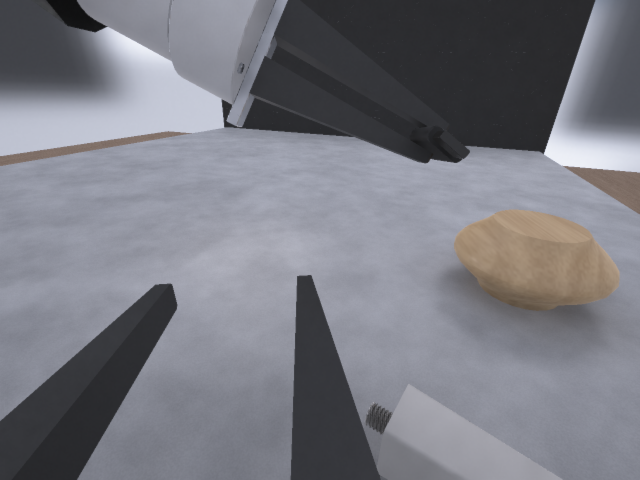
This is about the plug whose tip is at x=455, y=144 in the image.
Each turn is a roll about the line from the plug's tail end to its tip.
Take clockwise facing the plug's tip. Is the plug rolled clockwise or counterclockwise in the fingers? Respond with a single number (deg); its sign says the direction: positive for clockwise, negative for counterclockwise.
+9.9
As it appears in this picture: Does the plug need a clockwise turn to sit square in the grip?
no
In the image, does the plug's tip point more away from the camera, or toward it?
toward
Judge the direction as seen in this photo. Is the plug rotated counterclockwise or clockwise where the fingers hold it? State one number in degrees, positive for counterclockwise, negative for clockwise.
-9.9
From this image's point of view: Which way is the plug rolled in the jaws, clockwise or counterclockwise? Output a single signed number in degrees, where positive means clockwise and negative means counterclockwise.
+9.9
